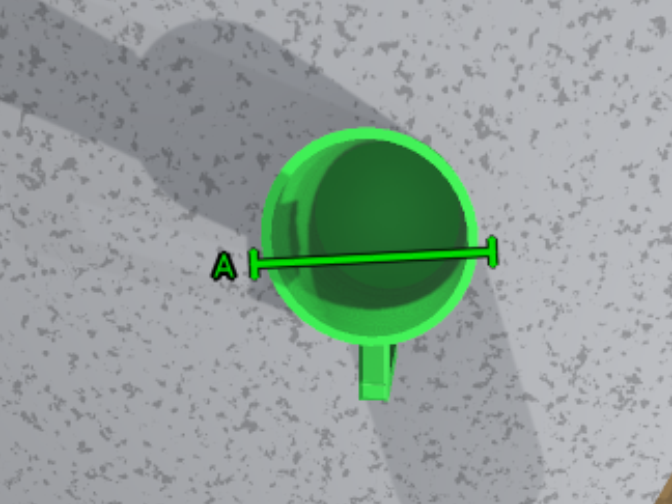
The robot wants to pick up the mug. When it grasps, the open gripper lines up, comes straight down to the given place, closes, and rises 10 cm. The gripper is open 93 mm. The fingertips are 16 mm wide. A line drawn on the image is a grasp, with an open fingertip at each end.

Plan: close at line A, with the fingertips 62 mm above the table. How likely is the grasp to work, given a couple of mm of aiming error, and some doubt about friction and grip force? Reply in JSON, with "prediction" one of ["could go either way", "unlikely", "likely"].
{"prediction": "likely"}
